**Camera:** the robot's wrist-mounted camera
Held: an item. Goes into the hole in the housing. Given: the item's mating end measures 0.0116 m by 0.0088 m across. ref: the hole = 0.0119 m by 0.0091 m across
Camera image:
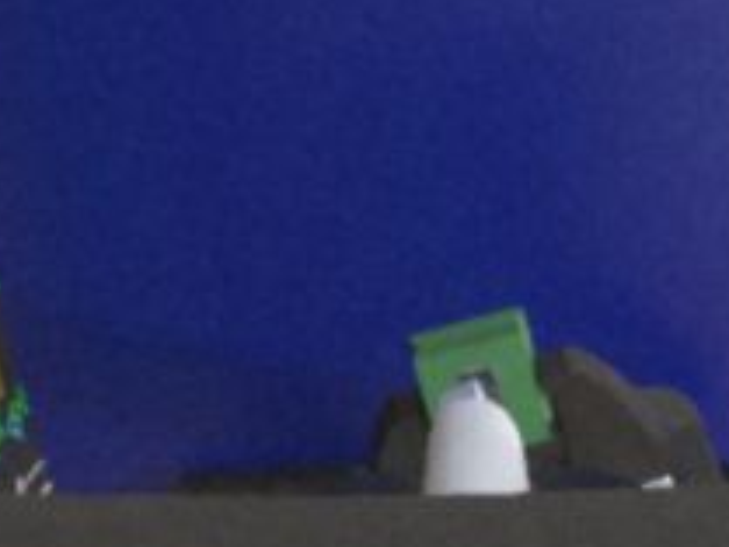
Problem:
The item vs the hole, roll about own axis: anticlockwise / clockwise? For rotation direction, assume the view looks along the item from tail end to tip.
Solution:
anticlockwise

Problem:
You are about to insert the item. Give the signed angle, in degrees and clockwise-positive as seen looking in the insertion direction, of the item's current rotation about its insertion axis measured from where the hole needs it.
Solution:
-13°

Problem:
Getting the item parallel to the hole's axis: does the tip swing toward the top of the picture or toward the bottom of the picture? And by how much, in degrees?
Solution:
down, 1°

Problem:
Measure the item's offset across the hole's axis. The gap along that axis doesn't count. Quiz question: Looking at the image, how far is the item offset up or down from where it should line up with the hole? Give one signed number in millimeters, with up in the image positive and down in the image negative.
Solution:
+2.9 mm

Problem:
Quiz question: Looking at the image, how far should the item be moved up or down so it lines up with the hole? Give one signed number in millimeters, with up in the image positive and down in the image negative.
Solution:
-2.9 mm

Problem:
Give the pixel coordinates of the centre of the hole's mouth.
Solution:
(482, 400)

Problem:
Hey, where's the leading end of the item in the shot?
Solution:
(474, 416)

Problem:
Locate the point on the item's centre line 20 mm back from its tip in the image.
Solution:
(475, 452)

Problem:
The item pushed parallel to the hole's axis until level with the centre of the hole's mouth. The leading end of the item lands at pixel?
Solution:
(474, 385)

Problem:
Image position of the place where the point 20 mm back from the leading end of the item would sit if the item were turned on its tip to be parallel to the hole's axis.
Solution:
(475, 450)

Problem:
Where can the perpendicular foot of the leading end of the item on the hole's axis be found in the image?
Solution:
(484, 433)
